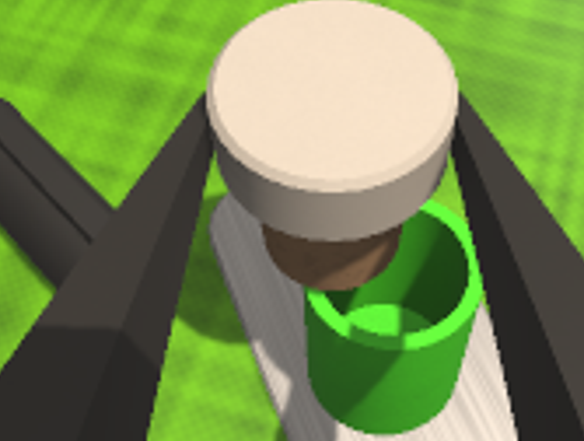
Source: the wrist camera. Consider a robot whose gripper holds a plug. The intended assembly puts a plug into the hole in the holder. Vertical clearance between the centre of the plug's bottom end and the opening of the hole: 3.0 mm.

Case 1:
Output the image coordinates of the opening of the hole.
[394, 267]
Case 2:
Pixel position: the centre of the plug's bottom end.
[332, 230]
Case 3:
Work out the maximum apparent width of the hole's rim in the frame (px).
151 px
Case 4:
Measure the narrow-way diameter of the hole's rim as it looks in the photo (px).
129 px
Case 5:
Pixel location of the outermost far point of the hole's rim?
[395, 204]
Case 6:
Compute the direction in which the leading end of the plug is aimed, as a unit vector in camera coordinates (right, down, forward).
[0.00, 0.62, 0.78]
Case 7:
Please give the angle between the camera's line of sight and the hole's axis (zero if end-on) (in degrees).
31°
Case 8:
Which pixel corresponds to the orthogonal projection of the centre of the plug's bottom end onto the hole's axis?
[395, 256]
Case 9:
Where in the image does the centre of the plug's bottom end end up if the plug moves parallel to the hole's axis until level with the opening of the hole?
[332, 240]
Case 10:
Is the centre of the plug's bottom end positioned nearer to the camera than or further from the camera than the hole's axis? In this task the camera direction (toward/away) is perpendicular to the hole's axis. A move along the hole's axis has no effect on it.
further
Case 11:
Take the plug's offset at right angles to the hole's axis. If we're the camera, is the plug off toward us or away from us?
away from us
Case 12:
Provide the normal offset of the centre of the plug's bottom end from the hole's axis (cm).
1.04 cm
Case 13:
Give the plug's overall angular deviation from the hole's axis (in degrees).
1°
